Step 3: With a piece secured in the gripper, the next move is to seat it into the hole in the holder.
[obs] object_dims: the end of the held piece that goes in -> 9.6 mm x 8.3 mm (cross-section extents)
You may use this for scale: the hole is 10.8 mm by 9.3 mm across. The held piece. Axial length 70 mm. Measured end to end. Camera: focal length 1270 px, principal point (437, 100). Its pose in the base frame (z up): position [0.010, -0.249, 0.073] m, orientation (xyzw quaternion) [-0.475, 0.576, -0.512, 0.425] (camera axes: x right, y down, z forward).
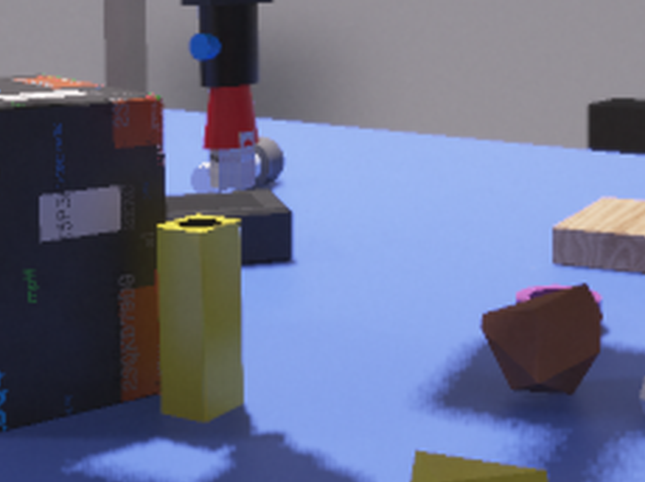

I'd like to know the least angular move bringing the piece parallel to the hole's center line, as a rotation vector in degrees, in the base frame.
[0, 0, 0]
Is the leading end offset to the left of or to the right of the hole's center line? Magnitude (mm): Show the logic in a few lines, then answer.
Leading end at (232, 186), hole at (198, 223)
Gap along the axis ≈ 7.9 mm
Pushed straight in, it lands at (233, 222)
Its miss has a component of 34.5 px to the right
Scale that way ≈ 4.73 px/mm
Offset = 34.5 / 4.73 = 7.3 mm
Answer: Right, 7.3 mm
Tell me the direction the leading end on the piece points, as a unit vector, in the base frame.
[0.00, 0.00, -1.00]
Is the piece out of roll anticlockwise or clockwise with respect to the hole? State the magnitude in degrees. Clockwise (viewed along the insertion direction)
Can't tell exactly from this view: probably between 5 degrees clockwise and 24 degrees anticlockwise. A closer look or another angle would help.
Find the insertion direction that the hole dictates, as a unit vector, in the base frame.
[0.00, 0.00, -1.00]
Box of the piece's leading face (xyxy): [212, 183, 252, 189]
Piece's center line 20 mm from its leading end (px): (230, 93)
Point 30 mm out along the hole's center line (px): (195, 84)
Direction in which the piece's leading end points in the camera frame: [0.00, 0.99, 0.11]
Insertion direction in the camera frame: [0.00, 0.99, 0.11]
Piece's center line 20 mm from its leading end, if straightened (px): (230, 93)
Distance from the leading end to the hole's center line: 7.3 mm
